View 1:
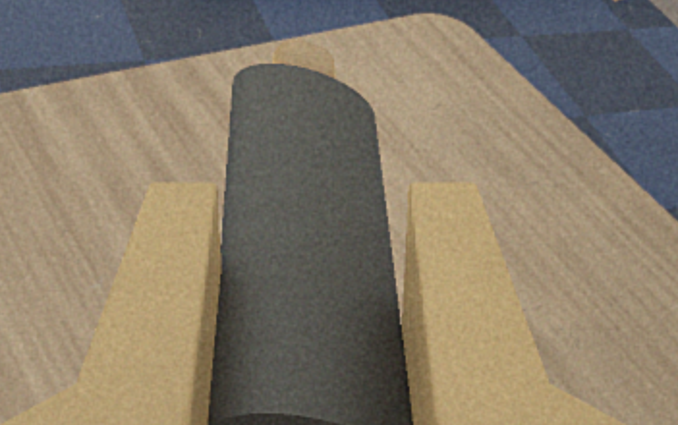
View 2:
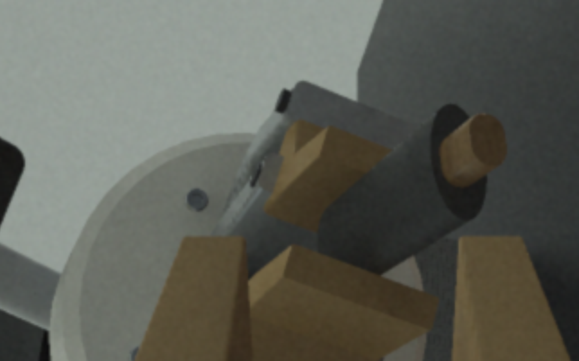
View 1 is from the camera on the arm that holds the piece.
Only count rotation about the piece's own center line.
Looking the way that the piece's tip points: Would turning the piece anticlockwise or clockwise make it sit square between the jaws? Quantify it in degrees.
Anticlockwise, 22°

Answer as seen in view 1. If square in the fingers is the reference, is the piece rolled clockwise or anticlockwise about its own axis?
Clockwise

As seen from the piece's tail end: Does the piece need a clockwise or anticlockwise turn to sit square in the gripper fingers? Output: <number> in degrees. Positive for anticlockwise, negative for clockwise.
22

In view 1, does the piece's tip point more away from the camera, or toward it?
Away
